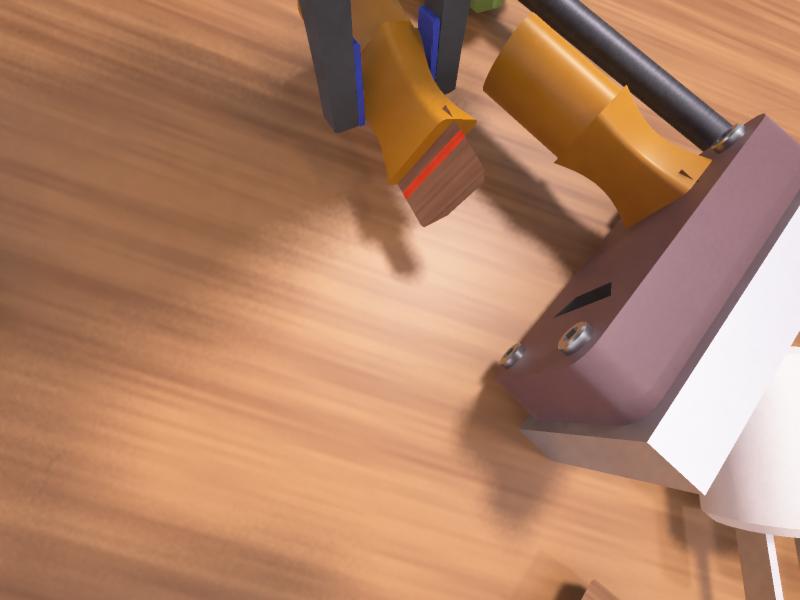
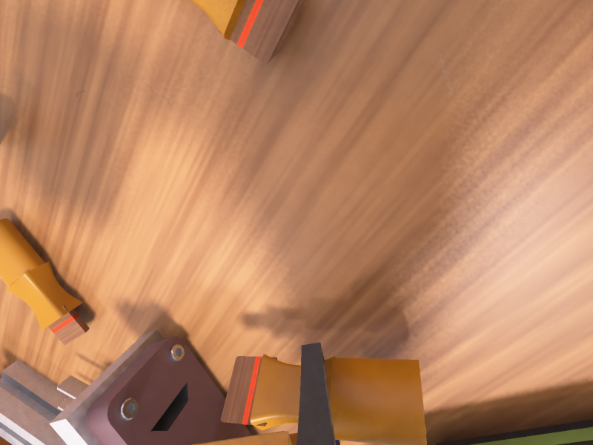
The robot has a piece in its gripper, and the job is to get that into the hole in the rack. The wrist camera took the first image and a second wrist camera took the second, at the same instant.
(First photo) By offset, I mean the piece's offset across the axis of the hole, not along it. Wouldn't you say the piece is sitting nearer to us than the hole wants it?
Yes
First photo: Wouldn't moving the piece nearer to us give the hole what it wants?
No
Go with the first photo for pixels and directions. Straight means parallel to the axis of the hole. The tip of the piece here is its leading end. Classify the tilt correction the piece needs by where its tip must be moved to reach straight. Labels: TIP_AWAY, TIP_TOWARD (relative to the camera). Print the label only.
TIP_AWAY
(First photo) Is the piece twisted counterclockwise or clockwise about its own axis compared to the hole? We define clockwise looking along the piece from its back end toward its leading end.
Counterclockwise
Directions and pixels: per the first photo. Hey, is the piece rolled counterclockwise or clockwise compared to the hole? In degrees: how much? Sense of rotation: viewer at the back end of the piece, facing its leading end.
29° counterclockwise
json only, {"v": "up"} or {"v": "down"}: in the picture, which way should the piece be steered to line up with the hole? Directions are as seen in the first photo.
{"v": "up"}
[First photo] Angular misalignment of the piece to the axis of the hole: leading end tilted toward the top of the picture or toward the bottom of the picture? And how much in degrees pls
16° down
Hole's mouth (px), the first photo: (585, 299)
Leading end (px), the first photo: (458, 200)
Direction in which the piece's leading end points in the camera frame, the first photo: [0.47, 0.87, -0.17]
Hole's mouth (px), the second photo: (174, 409)
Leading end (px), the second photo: (231, 389)
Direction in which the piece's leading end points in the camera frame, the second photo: [-0.95, 0.10, 0.31]
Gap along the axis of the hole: 27.8 mm
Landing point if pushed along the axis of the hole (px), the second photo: (167, 404)
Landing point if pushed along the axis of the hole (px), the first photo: (578, 310)
